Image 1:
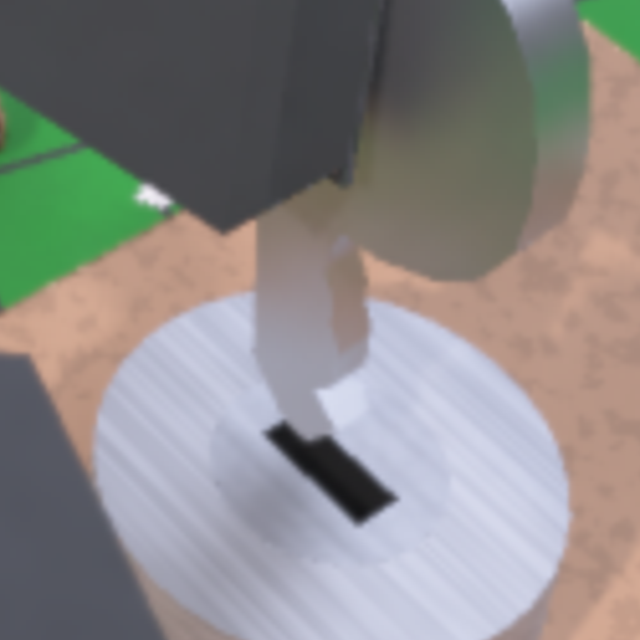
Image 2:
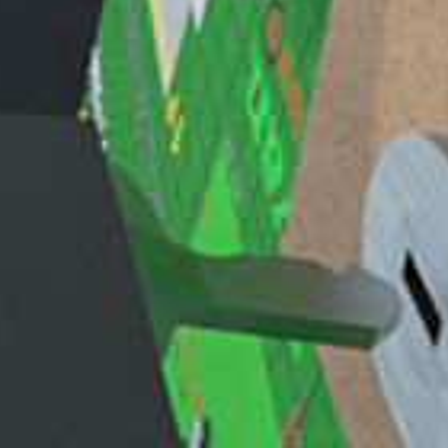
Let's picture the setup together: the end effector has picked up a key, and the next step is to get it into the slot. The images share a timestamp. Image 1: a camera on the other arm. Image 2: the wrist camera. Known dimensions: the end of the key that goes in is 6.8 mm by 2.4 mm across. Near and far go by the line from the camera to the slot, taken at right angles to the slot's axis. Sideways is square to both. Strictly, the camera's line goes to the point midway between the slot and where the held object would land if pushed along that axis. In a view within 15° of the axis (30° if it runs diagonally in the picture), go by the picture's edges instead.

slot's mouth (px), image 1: (329, 467)
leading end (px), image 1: (310, 416)
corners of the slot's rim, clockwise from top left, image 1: (259, 434), (301, 408), (400, 500), (358, 527)
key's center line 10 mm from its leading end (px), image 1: (317, 298)
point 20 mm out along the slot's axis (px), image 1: (377, 209)
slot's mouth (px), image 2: (421, 297)
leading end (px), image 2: (395, 308)
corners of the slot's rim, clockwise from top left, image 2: (408, 246), (444, 321), (436, 352), (401, 275)
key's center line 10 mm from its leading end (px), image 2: (276, 291)
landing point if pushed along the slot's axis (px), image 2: (430, 310)
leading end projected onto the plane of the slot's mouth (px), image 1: (304, 450)

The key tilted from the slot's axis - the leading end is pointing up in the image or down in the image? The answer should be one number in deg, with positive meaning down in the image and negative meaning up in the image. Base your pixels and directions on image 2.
4

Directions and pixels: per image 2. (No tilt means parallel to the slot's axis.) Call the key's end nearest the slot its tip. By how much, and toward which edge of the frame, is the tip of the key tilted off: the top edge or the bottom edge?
4° toward the bottom edge

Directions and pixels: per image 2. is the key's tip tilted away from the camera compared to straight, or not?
yes

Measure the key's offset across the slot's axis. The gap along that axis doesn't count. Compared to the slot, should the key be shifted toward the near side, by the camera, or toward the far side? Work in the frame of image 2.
Toward the far side, 1 mm.

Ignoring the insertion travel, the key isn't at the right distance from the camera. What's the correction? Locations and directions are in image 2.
Move it farther from the camera.

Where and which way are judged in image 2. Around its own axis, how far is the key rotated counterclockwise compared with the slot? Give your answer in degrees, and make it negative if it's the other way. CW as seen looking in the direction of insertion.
0

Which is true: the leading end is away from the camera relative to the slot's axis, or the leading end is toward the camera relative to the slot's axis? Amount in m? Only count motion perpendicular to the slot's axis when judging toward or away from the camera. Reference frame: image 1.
away, 0.001 m

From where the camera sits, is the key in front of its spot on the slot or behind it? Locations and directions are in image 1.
behind

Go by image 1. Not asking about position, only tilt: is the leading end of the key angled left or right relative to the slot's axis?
right

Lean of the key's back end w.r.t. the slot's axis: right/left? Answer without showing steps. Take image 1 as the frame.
left
